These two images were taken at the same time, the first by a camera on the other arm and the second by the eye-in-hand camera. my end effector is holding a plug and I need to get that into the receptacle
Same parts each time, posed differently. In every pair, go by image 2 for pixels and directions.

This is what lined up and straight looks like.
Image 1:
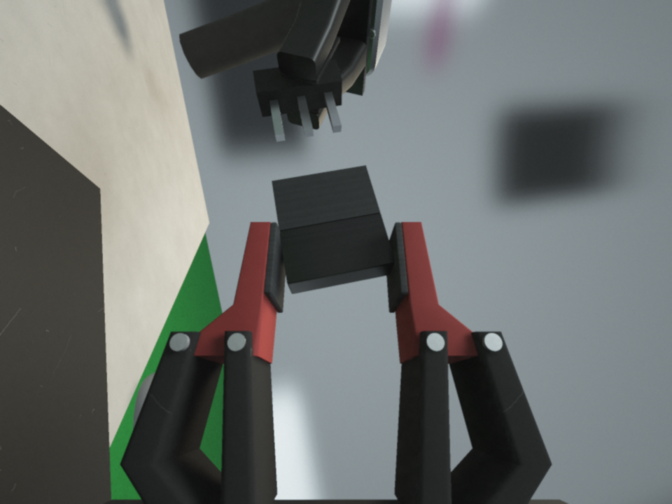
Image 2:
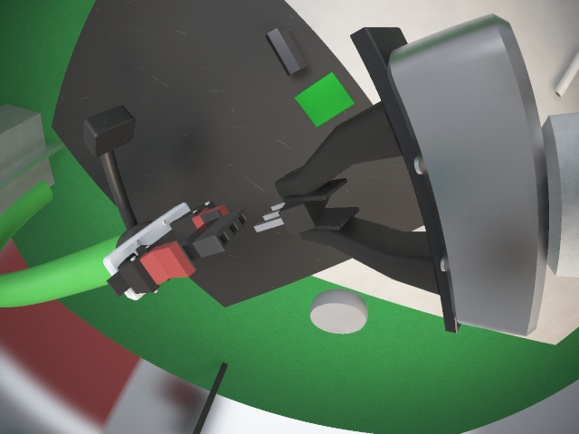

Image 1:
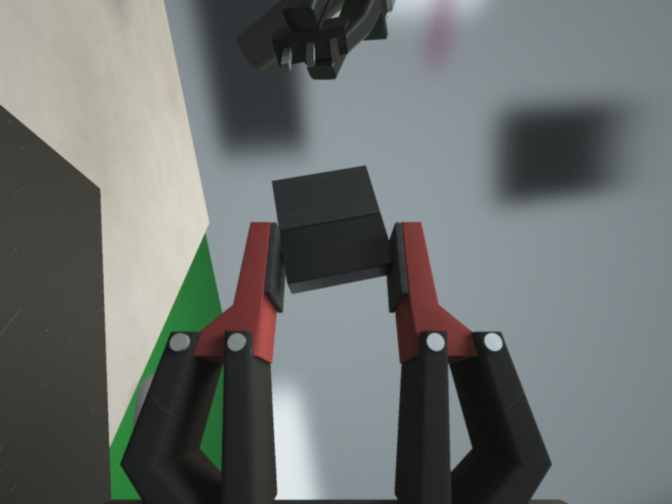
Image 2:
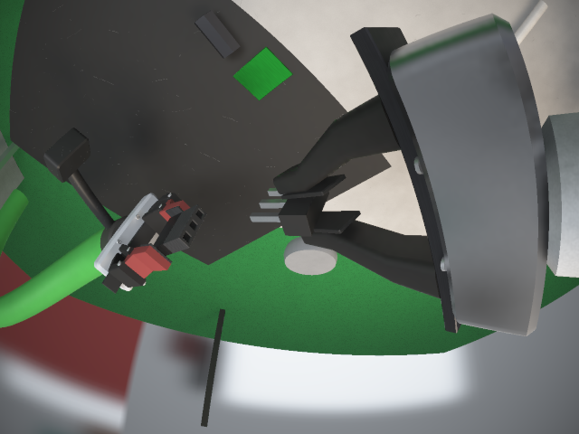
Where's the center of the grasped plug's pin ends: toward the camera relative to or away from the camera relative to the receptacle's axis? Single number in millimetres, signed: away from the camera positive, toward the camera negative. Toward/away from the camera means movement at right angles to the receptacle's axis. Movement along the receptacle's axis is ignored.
-7.3
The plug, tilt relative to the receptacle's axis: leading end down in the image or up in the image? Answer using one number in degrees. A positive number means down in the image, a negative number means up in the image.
-17

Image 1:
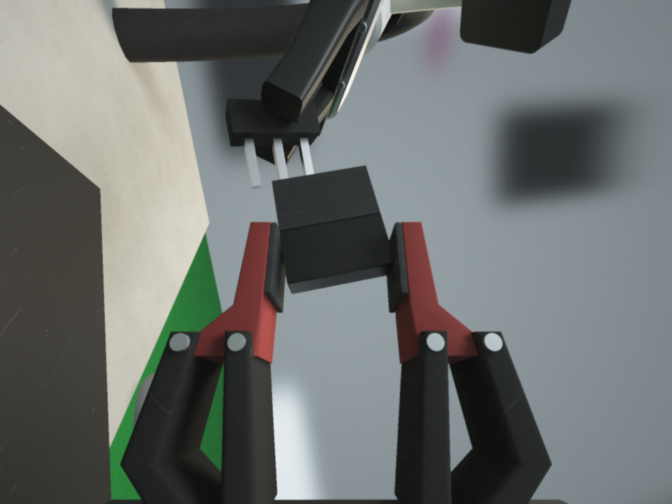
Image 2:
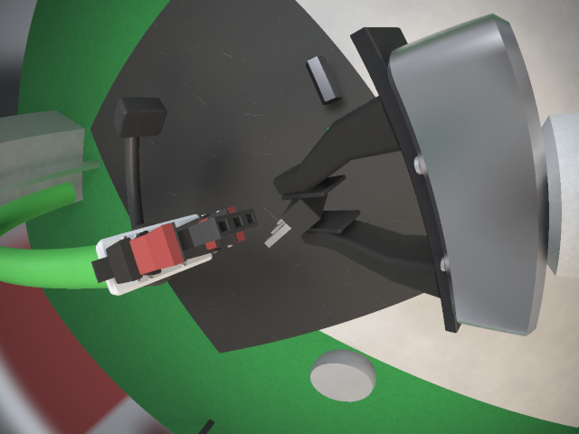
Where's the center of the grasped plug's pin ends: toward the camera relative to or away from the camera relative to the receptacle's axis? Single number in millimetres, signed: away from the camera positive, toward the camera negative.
14.5
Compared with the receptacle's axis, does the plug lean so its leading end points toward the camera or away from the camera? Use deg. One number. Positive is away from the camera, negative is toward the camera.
1
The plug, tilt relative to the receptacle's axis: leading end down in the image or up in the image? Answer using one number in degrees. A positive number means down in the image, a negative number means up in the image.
22

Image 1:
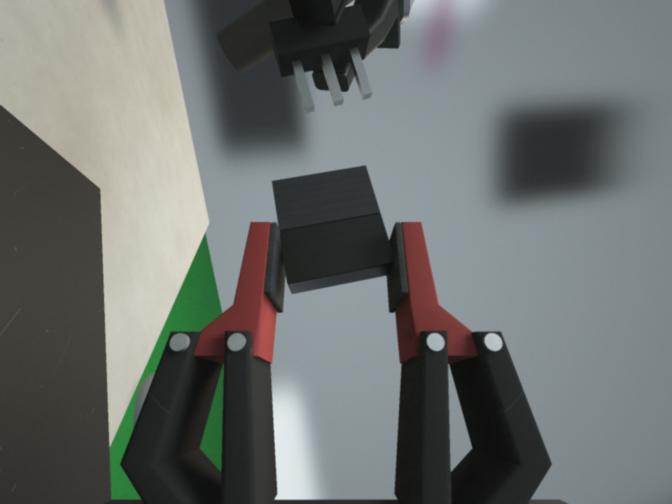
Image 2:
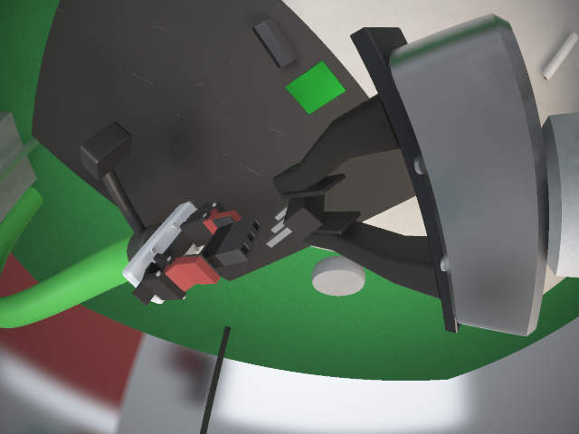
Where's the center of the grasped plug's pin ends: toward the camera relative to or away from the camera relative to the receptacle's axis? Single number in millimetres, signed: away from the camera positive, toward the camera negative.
-16.4
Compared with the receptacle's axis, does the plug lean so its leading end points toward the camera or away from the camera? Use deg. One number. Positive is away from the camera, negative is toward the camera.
6
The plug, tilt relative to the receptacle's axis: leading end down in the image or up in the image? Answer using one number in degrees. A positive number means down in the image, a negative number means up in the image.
18
